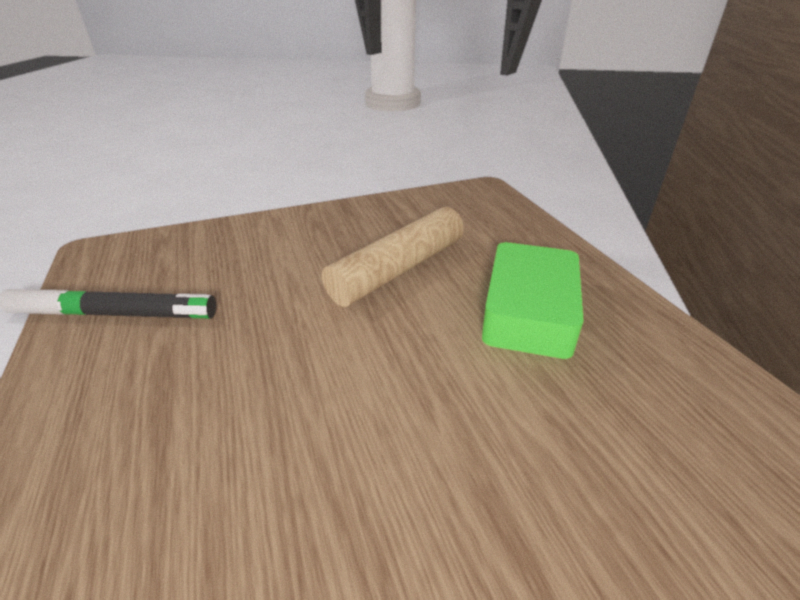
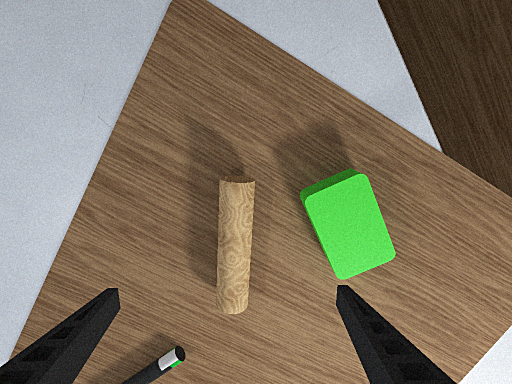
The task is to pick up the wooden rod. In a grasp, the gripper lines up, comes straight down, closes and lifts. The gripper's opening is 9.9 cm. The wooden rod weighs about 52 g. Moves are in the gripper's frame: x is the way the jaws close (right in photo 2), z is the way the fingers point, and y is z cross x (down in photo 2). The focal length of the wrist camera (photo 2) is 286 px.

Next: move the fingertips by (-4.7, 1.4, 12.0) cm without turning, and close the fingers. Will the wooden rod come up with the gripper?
No.

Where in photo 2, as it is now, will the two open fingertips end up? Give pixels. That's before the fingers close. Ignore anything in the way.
(127, 229) and (241, 228)
